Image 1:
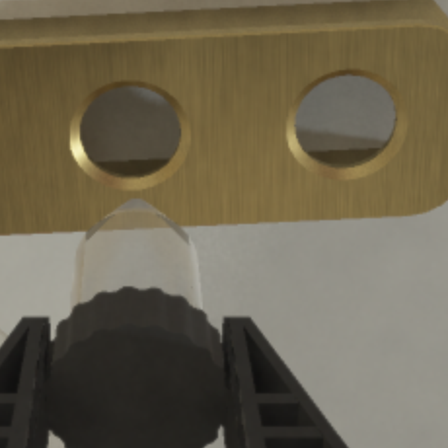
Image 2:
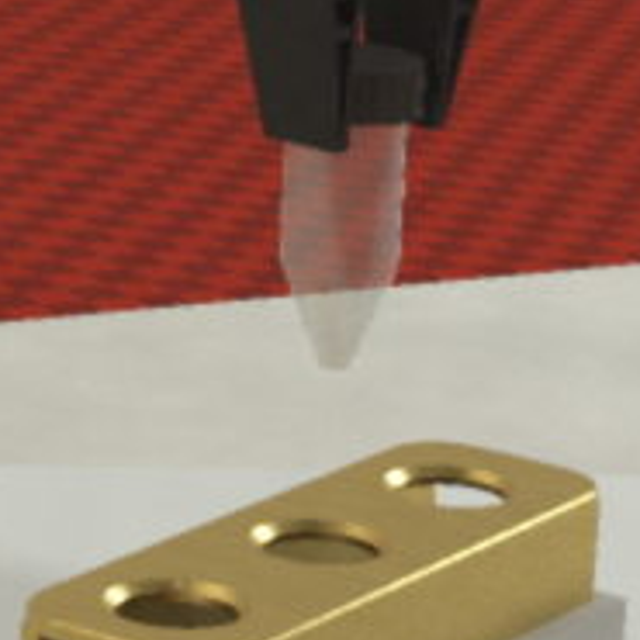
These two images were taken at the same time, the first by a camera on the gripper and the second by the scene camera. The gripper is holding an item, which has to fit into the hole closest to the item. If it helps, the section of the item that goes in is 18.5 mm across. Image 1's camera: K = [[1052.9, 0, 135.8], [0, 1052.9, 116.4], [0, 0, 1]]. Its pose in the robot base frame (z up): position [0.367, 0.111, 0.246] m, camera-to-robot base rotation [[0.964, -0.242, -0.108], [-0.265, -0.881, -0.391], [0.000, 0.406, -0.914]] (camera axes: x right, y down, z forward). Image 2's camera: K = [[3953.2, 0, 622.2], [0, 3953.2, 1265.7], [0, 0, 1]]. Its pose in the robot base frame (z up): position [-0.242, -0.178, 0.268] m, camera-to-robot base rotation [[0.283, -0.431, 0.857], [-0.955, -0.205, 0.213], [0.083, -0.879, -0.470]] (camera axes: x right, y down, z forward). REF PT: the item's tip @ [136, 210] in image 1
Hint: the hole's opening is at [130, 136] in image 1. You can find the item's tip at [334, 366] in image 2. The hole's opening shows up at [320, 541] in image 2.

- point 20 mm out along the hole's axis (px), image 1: [129, 185]
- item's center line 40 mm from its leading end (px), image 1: [136, 360]
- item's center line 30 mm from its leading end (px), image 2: [343, 175]
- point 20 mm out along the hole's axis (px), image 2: [326, 421]
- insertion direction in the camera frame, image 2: [-0.08, 0.88, 0.47]
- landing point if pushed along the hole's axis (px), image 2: [325, 540]
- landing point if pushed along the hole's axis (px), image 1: [136, 136]
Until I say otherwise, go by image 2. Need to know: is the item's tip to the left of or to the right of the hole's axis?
right
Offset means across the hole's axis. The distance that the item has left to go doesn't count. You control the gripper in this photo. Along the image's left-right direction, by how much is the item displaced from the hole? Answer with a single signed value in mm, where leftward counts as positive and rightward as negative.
-0.7 mm
